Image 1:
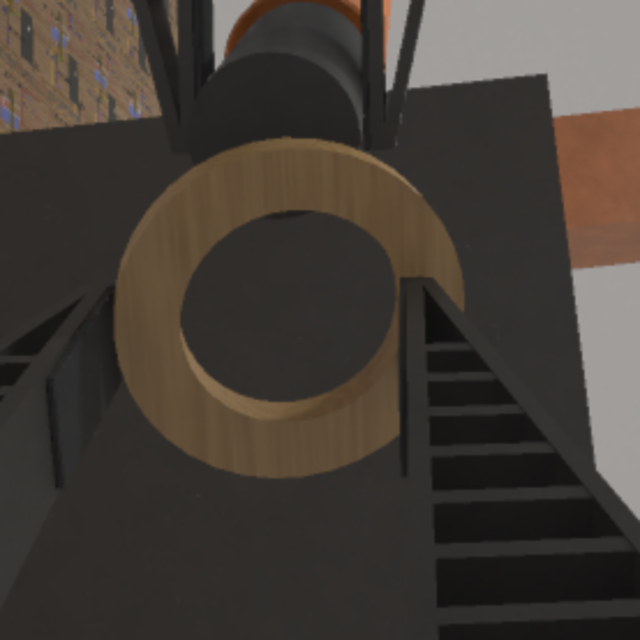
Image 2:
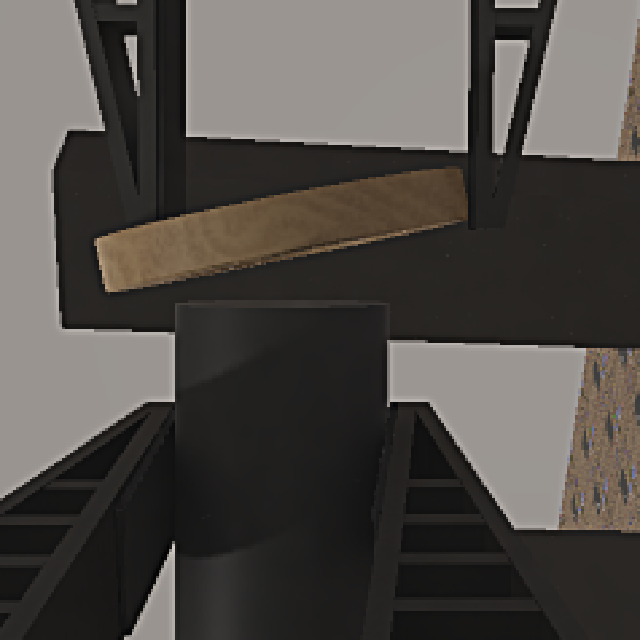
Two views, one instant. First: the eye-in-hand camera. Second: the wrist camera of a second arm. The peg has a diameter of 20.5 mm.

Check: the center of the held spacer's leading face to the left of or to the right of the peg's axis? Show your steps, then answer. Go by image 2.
Leading end at x=292, y=255, peg at x=283, y=303
Gap along the axis ≈ 4.6 mm
Pushed straight on, it lands at x=292, y=296
Its miss has a component of 8.8 px to the right
Scale that way ≈ 9.74 px/mm
Offset = 8.8 / 9.74 = 0.9 mm
So: Right
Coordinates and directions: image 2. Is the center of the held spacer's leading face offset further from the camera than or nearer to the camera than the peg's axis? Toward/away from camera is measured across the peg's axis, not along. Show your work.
Image 2: leading end at x=292, y=255, peg at x=283, y=303
Image 1: leading end at x=289, y=301, peg at x=274, y=137
Let g be the gap along the axis, d the offset away from image 2's camera, and s the offset to the right in image 2
s ≈ 0.9 mm
In image 2 it looks 5.3 mm out along the axis: 1.0 g + 0.04 d = 5.3
In image 1 it looks 17.4 mm out along the axis: 0.25 g + 0.82 d + 0.52 s = 17.4
Solving: g = 4.5 mm, d = 19.3 mm
So: Further
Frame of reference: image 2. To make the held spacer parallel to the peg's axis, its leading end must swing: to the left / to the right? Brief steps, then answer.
Leading end at x=292, y=255
10 mm back along its center line: x=273, y=167
If it were straight, that would be at x=292, y=165
The difference has a component of 18.9 px to the left
At about 9.19 px/mm, that's 18.9 / 9.19 = 2.1 mm
Its tail end leans asin(2.1 / 10) = 12° that way, so its leading end points to the right
So: Left
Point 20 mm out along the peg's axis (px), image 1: x=255, y=180
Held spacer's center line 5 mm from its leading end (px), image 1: x=295, y=315
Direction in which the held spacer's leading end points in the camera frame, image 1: [-0.27, -0.24, 0.93]
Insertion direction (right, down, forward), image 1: [-0.07, -0.25, 0.97]
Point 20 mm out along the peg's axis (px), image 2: x=283, y=99
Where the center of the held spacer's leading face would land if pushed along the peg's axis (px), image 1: x=292, y=288
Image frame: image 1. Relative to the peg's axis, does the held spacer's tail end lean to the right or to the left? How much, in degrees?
Right, 11 degrees
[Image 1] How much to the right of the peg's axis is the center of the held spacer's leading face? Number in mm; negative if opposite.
7.7
